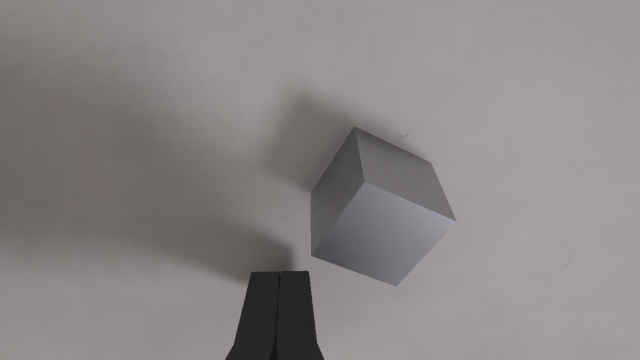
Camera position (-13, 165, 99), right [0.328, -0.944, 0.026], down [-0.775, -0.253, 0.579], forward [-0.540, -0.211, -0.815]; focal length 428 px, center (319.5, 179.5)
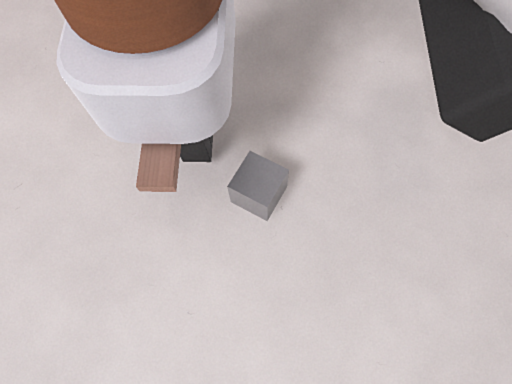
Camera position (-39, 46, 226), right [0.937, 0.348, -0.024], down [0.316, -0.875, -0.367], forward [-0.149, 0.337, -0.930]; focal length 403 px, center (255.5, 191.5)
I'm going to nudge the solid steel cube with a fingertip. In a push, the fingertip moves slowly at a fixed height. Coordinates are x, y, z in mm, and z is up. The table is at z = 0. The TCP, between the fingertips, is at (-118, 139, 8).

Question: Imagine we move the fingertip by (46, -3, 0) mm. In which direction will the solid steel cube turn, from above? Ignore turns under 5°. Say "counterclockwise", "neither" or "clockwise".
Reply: clockwise
